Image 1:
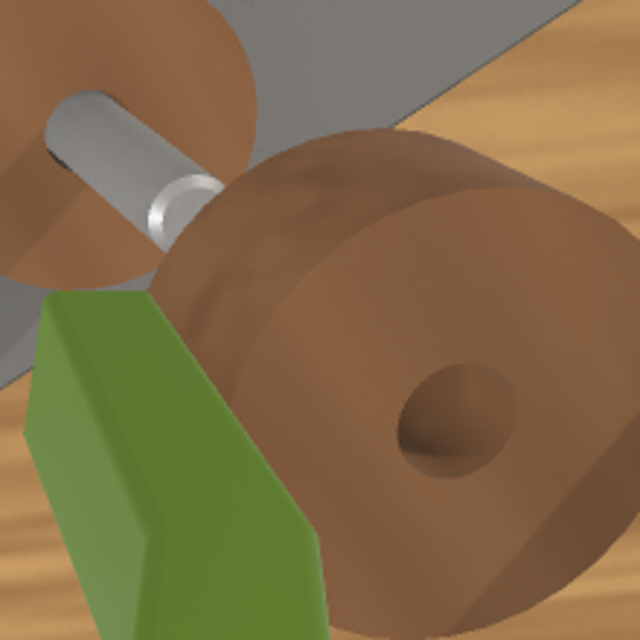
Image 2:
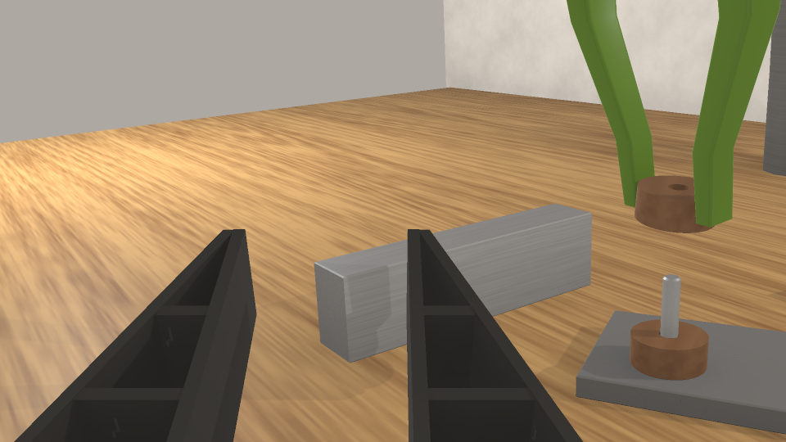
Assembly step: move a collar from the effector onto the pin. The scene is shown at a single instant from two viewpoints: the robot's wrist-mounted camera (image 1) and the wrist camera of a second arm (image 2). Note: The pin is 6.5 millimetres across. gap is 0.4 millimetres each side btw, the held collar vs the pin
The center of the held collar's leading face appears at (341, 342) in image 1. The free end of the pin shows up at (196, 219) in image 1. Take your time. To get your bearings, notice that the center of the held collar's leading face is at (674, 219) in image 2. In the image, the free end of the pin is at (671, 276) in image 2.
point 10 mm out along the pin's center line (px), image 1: (251, 265)
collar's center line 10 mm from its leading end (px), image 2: (677, 193)
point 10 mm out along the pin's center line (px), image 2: (673, 251)
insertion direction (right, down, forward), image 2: [0.05, 0.96, 0.27]
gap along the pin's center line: 22.9 mm
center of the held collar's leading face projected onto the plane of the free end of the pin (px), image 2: (671, 277)
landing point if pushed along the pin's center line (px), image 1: (202, 228)

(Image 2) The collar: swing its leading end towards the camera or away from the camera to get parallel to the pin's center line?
towards

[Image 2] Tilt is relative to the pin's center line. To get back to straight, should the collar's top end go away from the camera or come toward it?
Away

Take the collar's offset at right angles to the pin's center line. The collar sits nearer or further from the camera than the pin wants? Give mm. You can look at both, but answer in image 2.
Nearer, 0.8 mm.

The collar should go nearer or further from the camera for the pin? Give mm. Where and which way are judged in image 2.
Further, 0.8 mm.

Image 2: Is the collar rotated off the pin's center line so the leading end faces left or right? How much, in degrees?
left, 4 deg

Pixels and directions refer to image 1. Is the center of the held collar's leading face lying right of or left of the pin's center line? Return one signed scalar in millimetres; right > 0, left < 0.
0.6
